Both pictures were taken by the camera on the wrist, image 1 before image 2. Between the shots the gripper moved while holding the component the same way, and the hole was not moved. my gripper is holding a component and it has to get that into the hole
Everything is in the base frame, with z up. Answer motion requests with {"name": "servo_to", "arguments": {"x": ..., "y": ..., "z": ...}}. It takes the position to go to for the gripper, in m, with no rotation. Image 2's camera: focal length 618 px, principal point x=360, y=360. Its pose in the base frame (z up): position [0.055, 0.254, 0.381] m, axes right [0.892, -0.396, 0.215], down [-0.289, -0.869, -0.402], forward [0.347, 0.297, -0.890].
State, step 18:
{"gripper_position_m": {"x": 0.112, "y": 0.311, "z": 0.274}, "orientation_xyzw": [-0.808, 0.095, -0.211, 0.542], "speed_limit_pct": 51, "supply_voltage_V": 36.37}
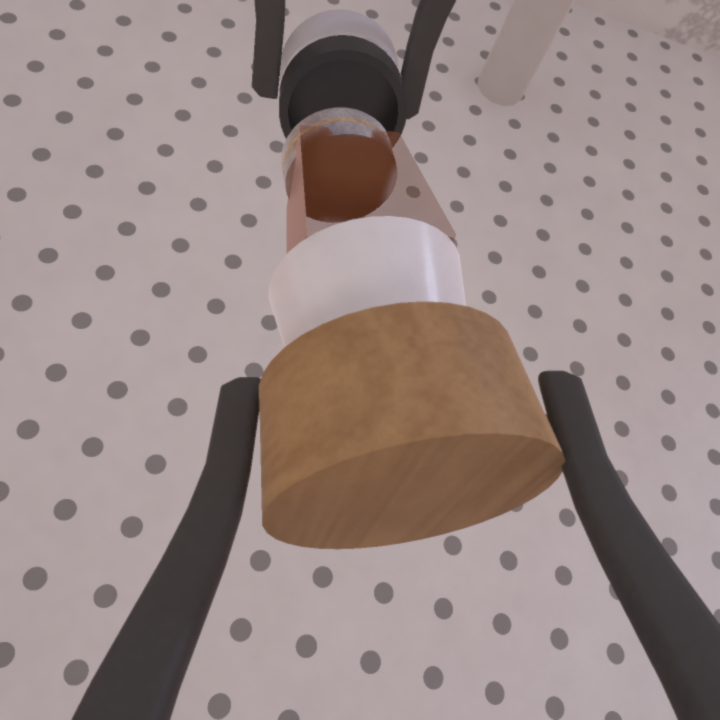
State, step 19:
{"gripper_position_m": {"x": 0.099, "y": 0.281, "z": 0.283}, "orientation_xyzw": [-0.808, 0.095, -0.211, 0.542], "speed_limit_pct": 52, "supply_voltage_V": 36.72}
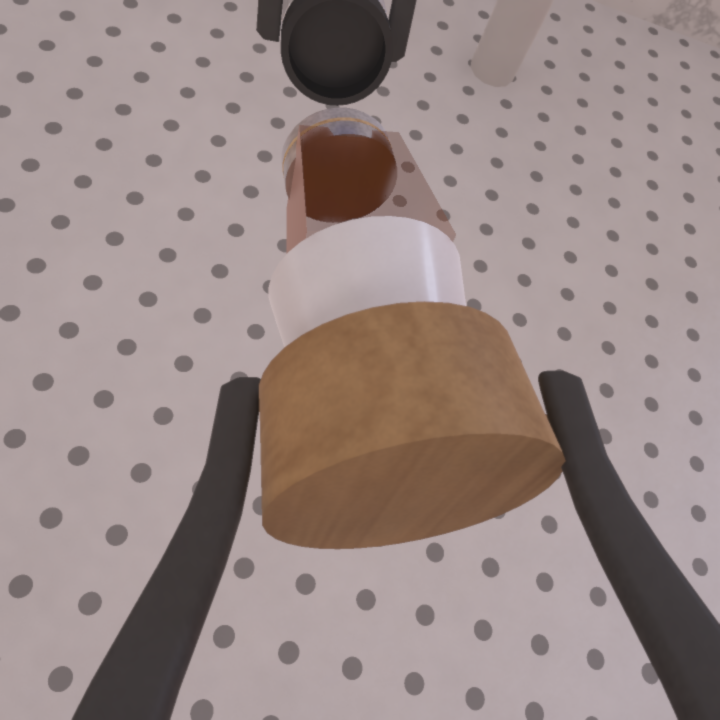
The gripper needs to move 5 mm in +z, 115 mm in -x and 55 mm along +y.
{"name": "servo_to", "arguments": {"x": -0.016, "y": 0.336, "z": 0.288}}
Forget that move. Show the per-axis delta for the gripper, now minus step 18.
{"x": -0.013, "y": -0.030, "z": 0.009}
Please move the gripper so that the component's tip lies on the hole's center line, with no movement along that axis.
{"name": "servo_to", "arguments": {"x": 0.101, "y": 0.280, "z": 0.284}}
